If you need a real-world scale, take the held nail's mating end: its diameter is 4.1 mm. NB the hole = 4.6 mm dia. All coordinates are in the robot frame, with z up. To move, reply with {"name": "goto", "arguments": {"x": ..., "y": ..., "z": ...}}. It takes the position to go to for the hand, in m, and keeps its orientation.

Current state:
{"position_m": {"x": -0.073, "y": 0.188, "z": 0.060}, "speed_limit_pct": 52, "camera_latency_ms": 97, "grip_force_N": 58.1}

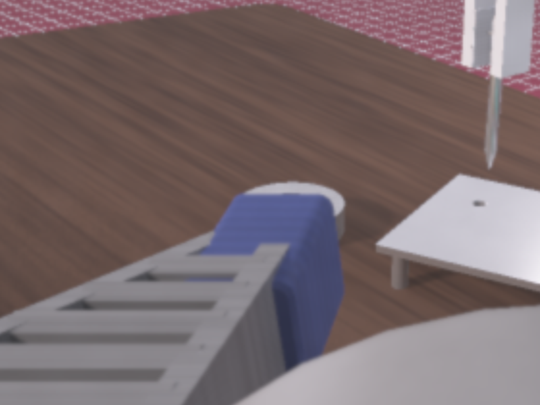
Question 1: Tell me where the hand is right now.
{"x": -0.073, "y": 0.188, "z": 0.060}
